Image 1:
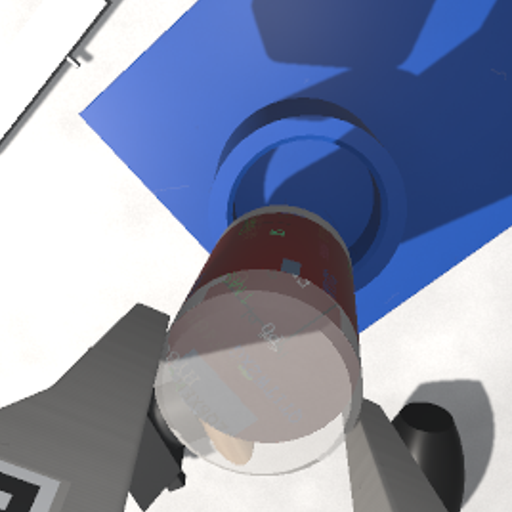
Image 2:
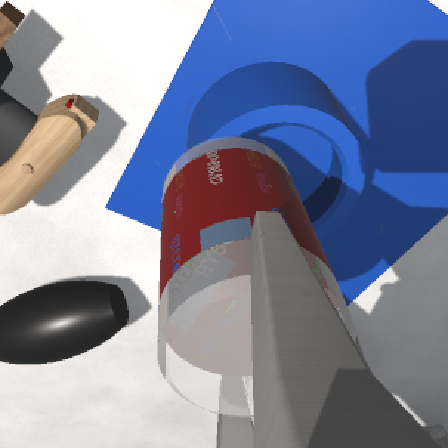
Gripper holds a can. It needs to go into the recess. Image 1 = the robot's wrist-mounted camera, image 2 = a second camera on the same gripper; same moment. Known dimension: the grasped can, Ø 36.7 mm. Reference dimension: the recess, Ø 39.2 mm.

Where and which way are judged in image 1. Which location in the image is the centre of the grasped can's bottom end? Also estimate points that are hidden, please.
(281, 272)

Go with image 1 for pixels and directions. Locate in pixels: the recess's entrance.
(307, 216)

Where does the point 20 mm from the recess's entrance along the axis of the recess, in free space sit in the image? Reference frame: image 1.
(313, 243)

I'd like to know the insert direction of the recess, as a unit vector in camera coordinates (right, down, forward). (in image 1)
[0.00, -0.41, 0.91]

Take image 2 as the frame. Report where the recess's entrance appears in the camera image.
(275, 188)

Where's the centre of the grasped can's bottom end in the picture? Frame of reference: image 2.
(226, 195)

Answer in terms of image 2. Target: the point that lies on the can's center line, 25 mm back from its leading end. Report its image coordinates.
(236, 244)

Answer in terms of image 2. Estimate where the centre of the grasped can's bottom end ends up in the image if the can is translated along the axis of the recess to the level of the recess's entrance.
(225, 184)

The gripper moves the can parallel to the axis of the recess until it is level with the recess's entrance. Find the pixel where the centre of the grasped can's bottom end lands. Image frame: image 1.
(280, 263)

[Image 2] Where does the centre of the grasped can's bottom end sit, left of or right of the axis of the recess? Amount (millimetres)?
Left, 14.2 mm

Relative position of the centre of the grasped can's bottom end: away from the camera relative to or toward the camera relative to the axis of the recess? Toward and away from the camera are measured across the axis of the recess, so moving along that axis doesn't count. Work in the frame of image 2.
Toward

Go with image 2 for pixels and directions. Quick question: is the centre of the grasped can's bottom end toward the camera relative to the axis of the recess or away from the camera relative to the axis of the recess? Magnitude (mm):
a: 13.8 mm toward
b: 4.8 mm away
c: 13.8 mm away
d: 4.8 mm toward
d

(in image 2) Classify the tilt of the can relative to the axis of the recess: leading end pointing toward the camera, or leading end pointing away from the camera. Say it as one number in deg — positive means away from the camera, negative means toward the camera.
6

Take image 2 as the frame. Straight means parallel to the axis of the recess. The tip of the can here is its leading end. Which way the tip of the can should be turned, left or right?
It should be turned to the right.

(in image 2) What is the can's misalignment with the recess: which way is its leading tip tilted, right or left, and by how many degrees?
Left, 2 degrees

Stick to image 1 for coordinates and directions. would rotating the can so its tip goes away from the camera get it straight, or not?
no

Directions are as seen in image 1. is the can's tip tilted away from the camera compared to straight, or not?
yes
